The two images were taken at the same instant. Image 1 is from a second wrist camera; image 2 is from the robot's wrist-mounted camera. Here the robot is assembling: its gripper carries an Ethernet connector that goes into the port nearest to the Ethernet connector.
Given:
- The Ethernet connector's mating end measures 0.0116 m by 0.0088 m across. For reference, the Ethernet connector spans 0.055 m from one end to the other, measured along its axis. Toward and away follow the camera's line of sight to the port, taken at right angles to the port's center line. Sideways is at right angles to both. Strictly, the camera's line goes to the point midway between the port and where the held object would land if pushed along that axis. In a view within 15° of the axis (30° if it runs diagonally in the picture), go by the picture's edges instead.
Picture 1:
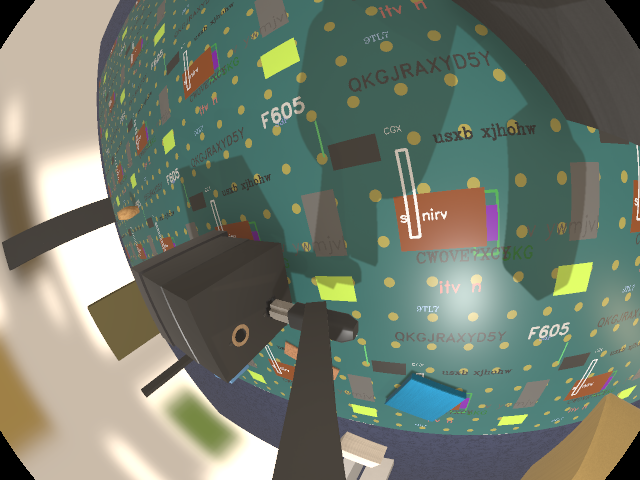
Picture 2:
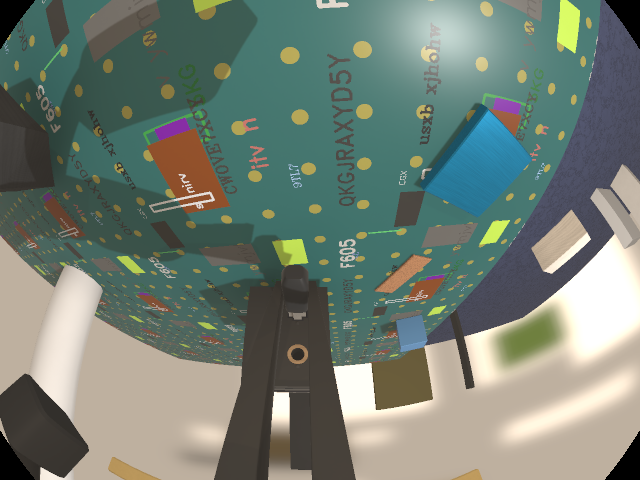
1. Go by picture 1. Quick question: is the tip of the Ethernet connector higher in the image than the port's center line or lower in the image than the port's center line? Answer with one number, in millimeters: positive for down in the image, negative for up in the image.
0.7
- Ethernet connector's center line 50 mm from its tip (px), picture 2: [294, 276]
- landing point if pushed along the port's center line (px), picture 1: [271, 308]
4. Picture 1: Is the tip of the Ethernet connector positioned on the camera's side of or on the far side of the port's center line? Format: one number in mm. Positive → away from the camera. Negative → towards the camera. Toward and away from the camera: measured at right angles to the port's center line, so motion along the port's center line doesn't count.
-0.8
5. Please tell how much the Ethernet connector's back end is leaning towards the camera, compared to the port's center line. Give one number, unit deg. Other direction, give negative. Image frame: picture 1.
0
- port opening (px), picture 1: [272, 307]
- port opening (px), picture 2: [297, 312]
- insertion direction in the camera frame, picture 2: [-0.04, 0.63, 0.77]
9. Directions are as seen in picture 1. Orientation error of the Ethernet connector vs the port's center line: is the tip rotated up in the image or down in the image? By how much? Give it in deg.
0 degrees
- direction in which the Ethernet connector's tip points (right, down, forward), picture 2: [-0.05, 0.63, 0.77]
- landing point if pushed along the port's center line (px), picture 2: [297, 313]
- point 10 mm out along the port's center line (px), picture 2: [297, 306]
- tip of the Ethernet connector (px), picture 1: [274, 309]
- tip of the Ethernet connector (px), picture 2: [297, 312]
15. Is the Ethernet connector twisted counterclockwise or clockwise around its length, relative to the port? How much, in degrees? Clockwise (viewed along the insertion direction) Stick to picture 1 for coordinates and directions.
0 degrees
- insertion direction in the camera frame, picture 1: [-0.88, -0.07, 0.47]
